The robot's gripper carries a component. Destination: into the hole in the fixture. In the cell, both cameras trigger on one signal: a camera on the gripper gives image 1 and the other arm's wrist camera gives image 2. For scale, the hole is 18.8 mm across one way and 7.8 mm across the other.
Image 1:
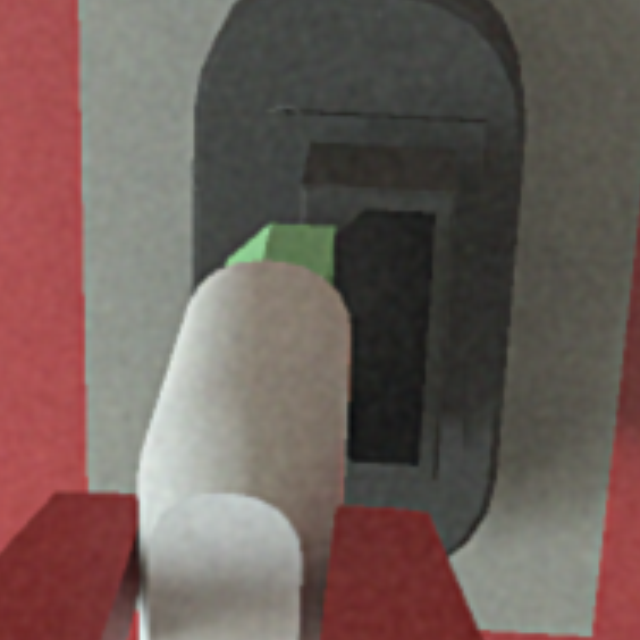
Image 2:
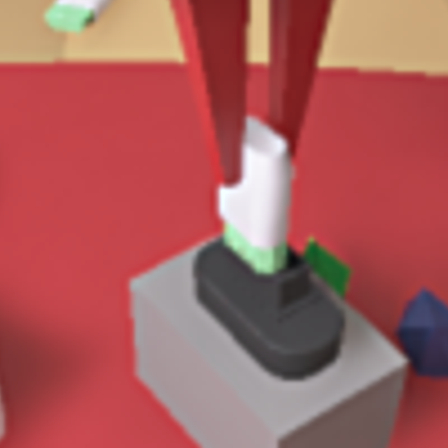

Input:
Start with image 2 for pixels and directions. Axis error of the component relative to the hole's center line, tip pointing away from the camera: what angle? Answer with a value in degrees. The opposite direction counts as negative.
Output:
1
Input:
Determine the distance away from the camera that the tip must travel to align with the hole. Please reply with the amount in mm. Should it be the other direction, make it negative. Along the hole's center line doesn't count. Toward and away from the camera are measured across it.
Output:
4.0
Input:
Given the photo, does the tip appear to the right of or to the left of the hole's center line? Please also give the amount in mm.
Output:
4.9 mm left
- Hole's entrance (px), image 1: [371, 340]
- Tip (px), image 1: [278, 349]
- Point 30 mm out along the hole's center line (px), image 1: [355, 526]
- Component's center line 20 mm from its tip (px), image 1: [253, 473]
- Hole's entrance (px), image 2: [270, 249]
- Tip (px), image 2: [251, 251]
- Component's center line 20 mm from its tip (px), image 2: [254, 194]
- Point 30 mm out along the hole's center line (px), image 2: [275, 161]
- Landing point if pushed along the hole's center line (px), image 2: [251, 258]
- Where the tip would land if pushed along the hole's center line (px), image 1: [281, 334]
